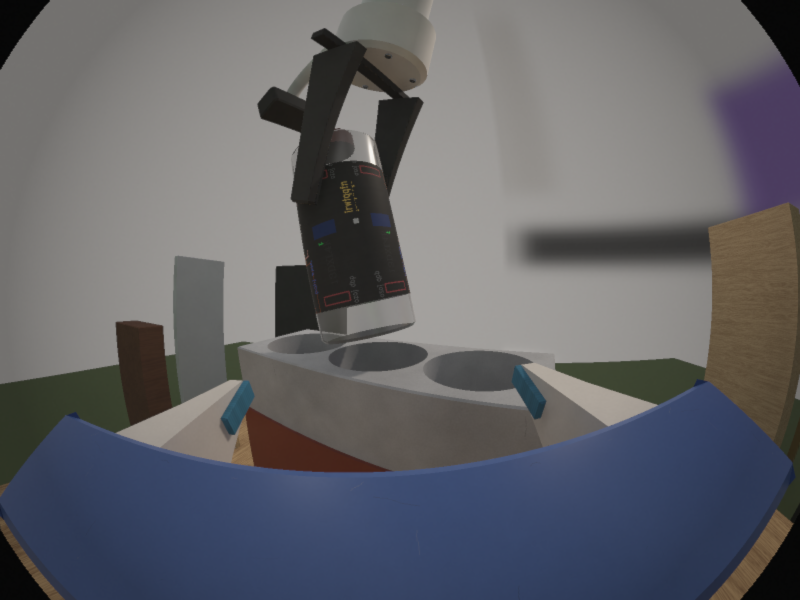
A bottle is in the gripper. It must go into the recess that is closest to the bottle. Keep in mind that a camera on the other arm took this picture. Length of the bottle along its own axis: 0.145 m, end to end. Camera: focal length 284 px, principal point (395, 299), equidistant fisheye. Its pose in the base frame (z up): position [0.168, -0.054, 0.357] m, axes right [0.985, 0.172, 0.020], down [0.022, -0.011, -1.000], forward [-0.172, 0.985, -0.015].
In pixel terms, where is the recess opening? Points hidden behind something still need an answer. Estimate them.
(378, 354)

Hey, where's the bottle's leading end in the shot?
(369, 333)

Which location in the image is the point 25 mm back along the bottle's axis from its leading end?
(361, 296)

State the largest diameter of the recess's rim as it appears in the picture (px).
99

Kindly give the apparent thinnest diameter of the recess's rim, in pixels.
29

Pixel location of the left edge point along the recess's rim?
(328, 356)

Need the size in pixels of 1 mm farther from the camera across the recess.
0.4

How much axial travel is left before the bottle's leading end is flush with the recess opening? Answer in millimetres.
15.2 mm

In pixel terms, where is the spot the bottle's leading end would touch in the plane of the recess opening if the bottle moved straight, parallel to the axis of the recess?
(370, 355)

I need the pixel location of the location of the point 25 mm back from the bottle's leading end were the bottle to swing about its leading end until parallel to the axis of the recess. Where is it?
(367, 295)

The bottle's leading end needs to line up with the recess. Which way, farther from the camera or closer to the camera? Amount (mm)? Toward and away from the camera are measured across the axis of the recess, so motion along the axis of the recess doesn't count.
Can't tell exactly from this view: somewhere between 2.0 mm closer and 8.0 mm farther. A closer look or another angle would help.

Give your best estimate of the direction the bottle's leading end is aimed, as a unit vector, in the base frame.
[0.23, 0.02, -0.97]

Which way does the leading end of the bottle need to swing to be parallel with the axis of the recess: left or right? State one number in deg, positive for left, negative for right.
10

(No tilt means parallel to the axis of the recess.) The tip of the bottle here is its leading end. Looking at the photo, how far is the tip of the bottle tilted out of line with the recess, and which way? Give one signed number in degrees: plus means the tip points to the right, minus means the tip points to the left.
10°

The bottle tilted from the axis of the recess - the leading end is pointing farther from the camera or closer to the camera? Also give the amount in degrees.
7 deg closer

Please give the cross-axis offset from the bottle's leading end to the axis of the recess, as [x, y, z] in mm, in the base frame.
[4.3, 2.7, 0.4]

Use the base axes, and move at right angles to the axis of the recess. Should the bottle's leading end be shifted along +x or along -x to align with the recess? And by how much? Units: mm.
4.3 mm +x

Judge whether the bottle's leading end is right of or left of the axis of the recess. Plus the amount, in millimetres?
4.9 mm left
